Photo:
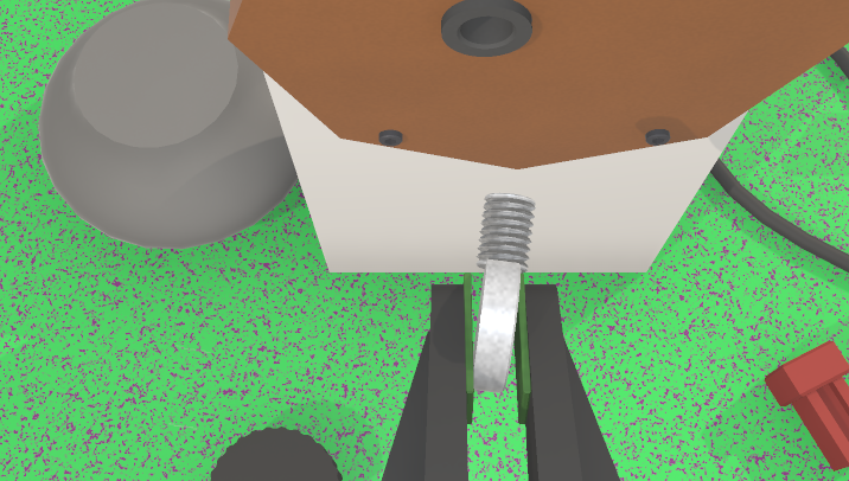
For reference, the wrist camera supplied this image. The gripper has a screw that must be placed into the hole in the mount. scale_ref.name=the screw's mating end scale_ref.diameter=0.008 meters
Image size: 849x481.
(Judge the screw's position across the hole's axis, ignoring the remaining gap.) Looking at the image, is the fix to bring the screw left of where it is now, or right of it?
The fix is to bring it left.
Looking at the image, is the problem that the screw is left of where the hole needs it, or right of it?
It's right of it.
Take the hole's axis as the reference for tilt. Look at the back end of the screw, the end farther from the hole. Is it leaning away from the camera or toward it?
Away
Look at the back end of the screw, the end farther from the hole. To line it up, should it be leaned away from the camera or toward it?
Toward it
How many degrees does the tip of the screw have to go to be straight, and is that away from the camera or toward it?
10°, away from the camera
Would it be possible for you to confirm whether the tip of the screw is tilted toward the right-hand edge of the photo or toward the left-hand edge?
It is tilted toward the right-hand edge.
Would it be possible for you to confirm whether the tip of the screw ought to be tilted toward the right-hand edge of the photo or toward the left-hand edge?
It ought to be tilted toward the left-hand edge.
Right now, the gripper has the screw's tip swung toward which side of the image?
Right
